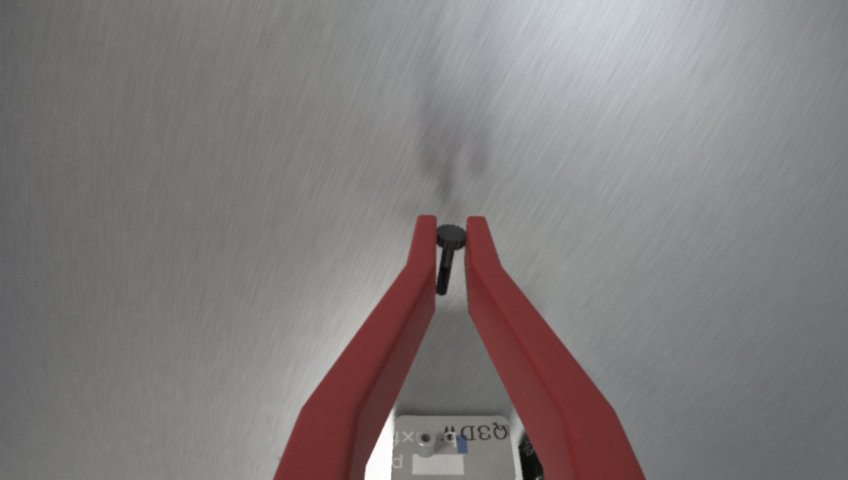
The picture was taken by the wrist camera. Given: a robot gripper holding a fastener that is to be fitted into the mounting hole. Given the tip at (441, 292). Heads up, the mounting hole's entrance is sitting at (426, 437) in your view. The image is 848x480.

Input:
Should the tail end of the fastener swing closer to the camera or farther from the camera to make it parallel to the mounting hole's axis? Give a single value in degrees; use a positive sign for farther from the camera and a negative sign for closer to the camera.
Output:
2
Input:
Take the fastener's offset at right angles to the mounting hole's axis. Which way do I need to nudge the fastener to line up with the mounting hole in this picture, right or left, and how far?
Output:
Left, 3.6 mm
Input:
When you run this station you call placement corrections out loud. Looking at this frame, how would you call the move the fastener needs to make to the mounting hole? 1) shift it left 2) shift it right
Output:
1
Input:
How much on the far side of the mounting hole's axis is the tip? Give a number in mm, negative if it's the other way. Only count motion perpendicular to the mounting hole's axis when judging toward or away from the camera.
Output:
5.6
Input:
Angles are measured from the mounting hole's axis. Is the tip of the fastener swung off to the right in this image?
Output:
No.
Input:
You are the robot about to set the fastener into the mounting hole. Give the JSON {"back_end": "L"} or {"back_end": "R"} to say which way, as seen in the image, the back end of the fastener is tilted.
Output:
{"back_end": "R"}
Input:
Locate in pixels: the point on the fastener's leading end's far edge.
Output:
(441, 288)
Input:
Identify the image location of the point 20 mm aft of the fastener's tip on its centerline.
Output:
(450, 241)
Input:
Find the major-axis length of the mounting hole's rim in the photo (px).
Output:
10 px
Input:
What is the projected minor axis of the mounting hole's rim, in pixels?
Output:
8 px
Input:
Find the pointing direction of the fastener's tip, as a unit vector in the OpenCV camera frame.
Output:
[-0.12, 0.84, 0.54]
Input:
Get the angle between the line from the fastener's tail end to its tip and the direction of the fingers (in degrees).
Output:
88°
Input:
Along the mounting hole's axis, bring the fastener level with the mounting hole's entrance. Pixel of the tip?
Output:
(435, 427)
